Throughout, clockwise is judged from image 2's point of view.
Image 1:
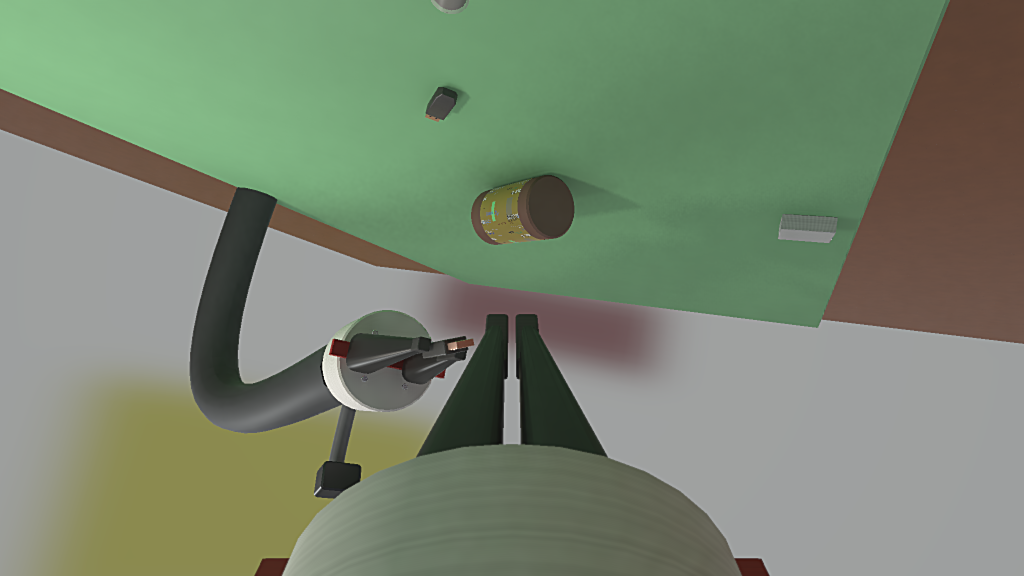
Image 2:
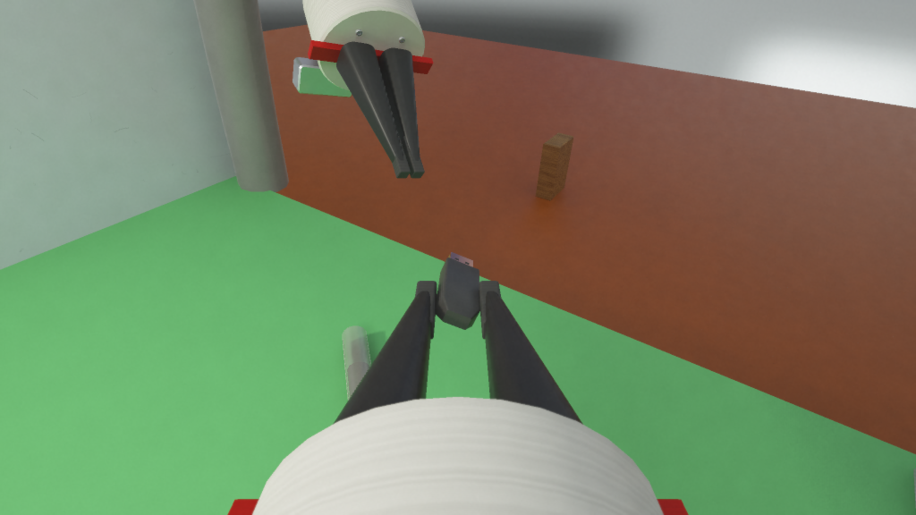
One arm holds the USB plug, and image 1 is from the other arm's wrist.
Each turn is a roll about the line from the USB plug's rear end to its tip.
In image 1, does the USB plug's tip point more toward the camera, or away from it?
Toward

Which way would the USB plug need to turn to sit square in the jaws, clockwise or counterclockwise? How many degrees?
Counterclockwise, 23°
